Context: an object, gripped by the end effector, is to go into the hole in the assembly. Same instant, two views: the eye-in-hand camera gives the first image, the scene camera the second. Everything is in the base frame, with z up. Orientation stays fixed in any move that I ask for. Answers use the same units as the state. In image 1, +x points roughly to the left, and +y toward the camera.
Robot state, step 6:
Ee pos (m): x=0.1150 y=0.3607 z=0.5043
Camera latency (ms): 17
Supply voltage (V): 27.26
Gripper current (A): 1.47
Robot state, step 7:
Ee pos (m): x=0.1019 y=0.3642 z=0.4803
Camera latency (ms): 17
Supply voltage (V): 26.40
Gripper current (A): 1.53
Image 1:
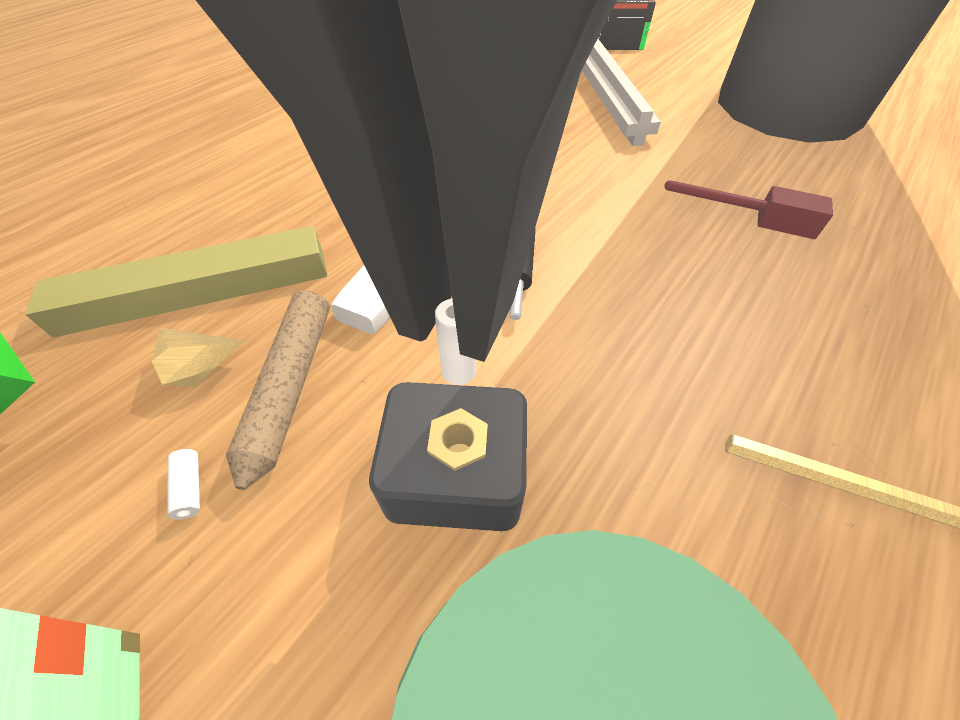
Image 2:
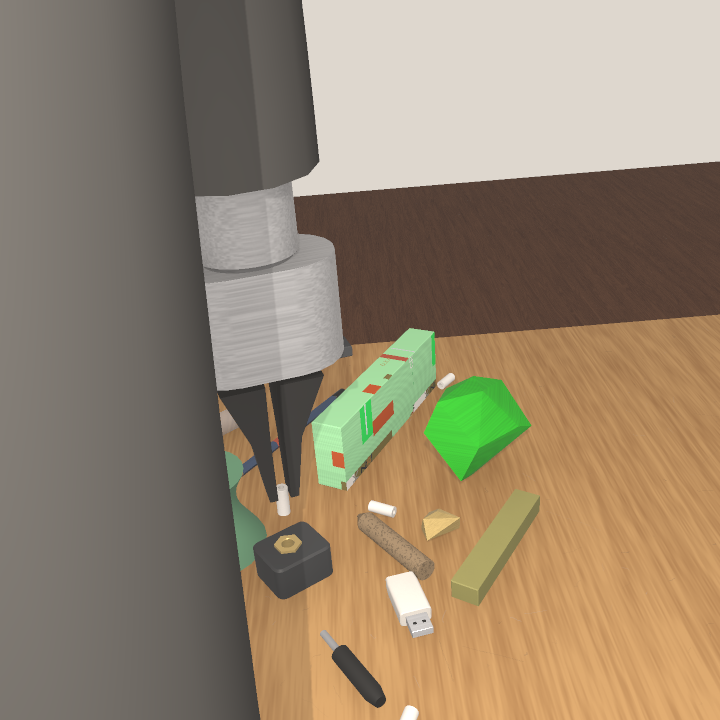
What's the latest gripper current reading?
1.53 A
